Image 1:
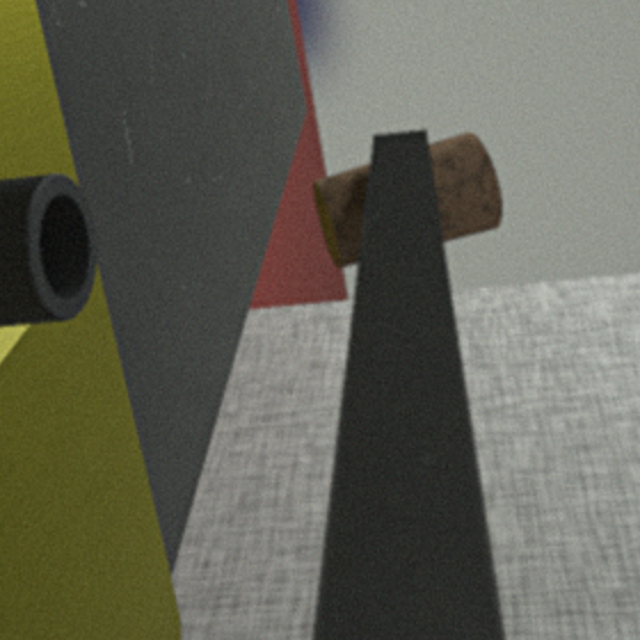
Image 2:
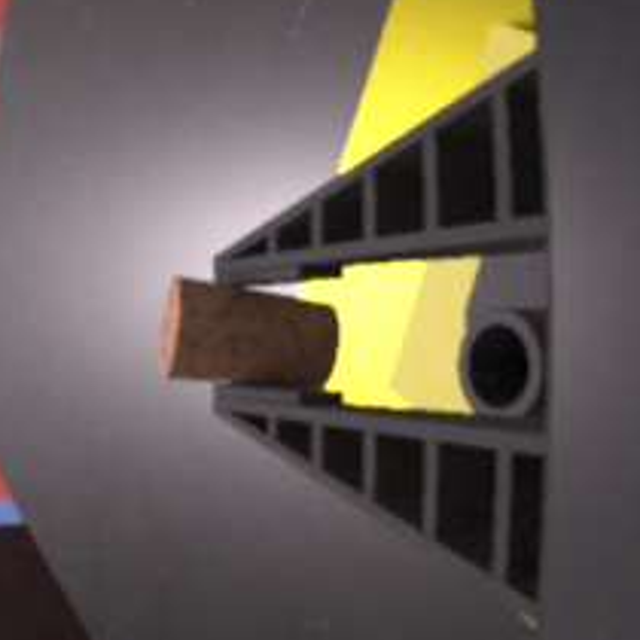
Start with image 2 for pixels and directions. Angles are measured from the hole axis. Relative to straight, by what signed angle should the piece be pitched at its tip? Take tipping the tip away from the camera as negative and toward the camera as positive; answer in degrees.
-18°
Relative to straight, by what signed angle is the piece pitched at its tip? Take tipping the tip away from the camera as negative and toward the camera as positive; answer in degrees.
+18°
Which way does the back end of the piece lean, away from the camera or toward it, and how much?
Away from the camera, 18 degrees.
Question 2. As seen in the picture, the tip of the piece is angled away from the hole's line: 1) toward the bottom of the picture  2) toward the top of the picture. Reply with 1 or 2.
1
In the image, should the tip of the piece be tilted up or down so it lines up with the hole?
up
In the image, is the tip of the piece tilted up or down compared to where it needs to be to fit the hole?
down
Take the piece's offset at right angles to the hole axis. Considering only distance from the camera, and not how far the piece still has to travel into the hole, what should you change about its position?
Move it closer to the camera
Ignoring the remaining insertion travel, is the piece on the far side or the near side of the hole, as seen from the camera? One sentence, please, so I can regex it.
It is on the far side.
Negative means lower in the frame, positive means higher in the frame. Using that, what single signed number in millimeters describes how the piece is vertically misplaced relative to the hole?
+4.8 mm
